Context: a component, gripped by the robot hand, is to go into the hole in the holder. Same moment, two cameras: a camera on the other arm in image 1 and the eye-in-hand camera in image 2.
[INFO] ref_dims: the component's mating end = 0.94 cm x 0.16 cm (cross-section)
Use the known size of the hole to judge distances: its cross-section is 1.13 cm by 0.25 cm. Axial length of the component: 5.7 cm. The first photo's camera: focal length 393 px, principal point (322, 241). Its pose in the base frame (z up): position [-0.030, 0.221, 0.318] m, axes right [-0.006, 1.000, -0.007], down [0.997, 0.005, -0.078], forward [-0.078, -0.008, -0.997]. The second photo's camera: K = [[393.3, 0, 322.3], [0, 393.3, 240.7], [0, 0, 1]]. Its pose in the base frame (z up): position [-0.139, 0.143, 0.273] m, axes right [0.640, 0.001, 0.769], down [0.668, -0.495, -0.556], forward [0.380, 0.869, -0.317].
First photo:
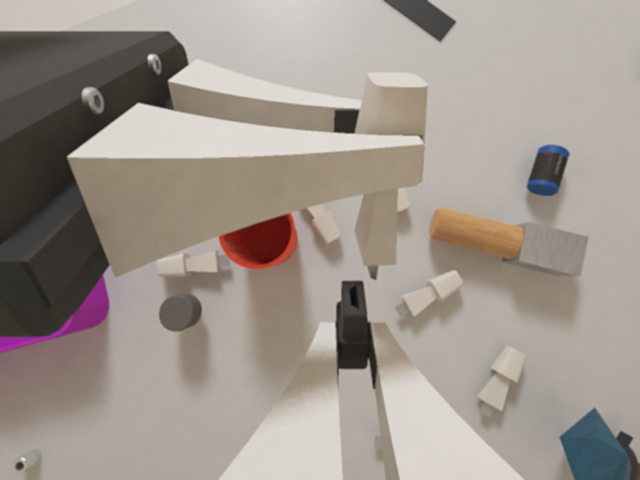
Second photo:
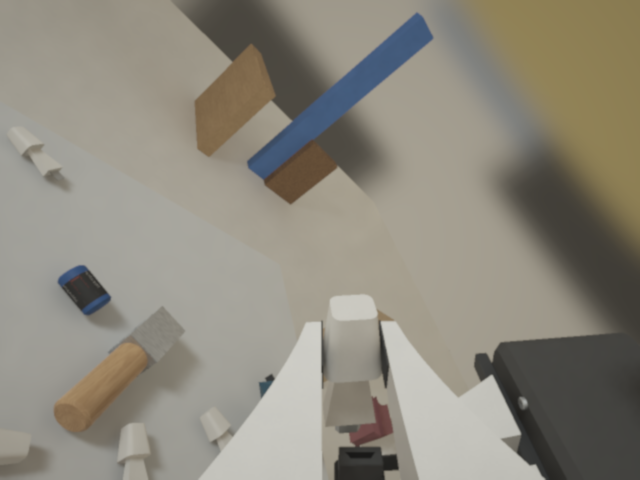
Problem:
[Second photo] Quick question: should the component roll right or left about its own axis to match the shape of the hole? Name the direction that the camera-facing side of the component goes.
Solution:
Left
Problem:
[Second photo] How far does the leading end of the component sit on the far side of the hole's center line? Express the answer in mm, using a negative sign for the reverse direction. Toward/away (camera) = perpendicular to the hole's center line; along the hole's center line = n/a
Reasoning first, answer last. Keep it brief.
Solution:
The second photo: leading end at (347, 431), hole at (360, 455)
The first photo: leading end at (370, 271), hole at (354, 296)
Let g be the gap along the axis, d the offset away from the second photo's camera, and s the offset to the right in the second photo
s ≈ -5.2 mm
In the second photo it looks 7.2 mm out along the axis: 0.53 g + 0.85 d + 0.03 s = 7.2
In the first photo it looks 8.2 mm out along the axis: 0.73 g - 0.02 d - 0.68 s = 8.2
Solving: g = 6.5 mm, d = 4.6 mm
Final answer: 4.6
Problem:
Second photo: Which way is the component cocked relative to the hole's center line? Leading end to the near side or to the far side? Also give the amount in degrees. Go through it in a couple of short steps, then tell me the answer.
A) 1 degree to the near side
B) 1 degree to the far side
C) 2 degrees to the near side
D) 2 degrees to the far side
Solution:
If it were straight, the component would be seen about 35° from end-on
It's seen about 37° from end-on
Its tail end leans 37 - 35 = 2° to the far side, so its leading end points to the near side
Final answer: C
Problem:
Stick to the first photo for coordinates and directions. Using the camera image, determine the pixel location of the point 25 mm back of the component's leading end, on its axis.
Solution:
(380, 201)
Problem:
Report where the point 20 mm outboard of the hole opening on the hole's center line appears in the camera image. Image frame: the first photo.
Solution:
(357, 244)
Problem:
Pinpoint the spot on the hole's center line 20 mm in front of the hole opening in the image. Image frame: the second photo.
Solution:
(363, 420)
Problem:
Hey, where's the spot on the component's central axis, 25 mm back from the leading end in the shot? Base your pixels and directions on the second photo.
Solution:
(349, 382)
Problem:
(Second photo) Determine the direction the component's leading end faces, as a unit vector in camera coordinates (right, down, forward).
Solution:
[0.00, 0.88, 0.47]
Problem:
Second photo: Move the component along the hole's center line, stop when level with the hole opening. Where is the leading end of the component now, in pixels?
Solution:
(347, 441)
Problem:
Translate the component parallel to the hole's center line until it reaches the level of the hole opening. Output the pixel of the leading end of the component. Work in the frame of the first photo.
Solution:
(369, 286)
